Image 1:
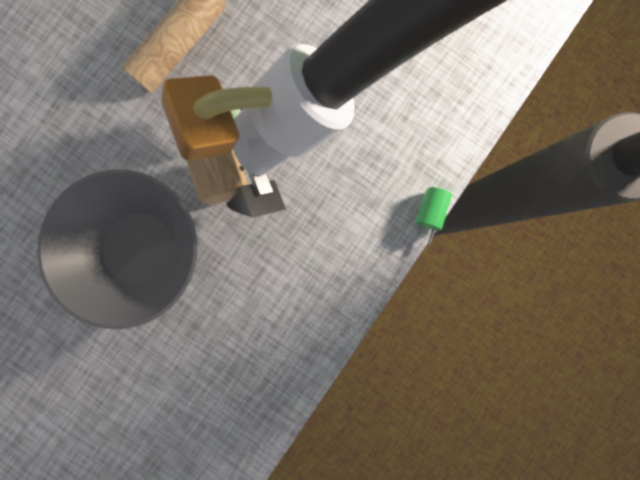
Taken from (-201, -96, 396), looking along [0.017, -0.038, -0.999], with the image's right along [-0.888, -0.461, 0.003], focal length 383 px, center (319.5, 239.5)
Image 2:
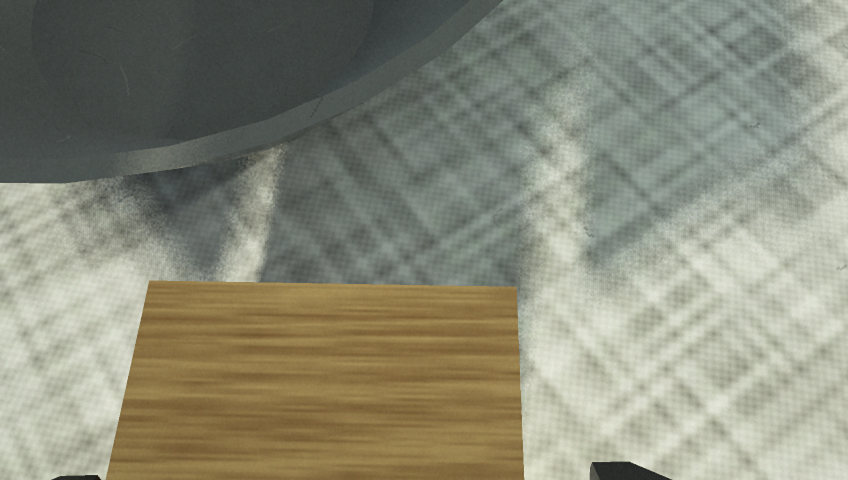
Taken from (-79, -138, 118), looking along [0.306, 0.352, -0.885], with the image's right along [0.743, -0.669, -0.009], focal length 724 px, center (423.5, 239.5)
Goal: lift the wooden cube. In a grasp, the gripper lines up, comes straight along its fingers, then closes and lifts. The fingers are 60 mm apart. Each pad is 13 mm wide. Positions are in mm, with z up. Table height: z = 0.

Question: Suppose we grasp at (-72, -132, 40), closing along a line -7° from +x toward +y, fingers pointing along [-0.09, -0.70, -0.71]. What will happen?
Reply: A finger hits the wooden cube on the way in.
